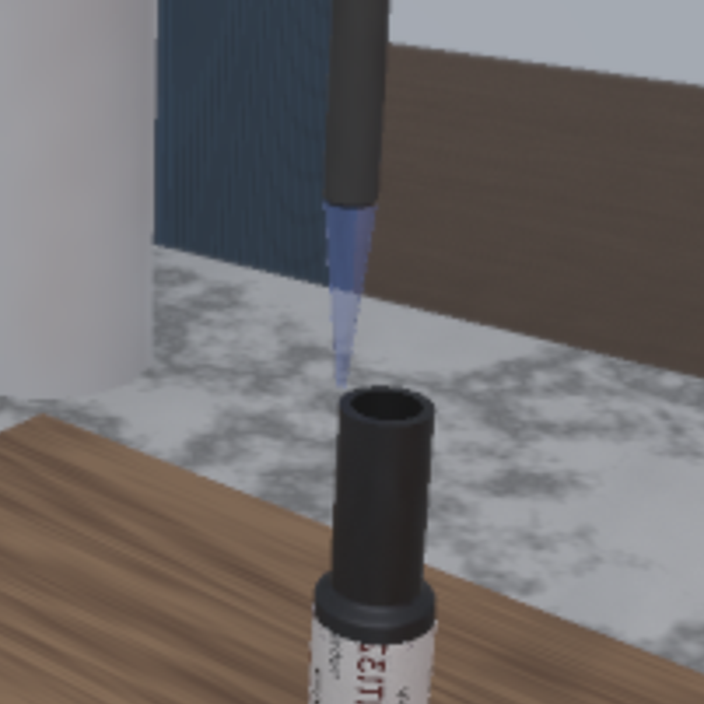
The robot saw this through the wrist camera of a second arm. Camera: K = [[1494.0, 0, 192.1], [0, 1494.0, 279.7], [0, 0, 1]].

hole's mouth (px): (386, 405)
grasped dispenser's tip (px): (340, 385)
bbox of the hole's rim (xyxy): [350, 390, 423, 420]
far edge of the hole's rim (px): (387, 390)
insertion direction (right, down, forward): [-0.01, 0.94, 0.34]
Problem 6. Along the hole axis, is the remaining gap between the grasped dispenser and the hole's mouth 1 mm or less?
yes
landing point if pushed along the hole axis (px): (340, 386)
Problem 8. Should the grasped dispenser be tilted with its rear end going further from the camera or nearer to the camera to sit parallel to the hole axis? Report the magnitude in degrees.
nearer, 0.9°
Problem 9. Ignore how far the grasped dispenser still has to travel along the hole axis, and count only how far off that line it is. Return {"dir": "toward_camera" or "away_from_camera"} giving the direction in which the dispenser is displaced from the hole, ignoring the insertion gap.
{"dir": "away_from_camera"}
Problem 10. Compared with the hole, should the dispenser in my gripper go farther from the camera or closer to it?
It should go closer to the camera.
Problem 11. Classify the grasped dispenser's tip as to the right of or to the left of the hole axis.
left
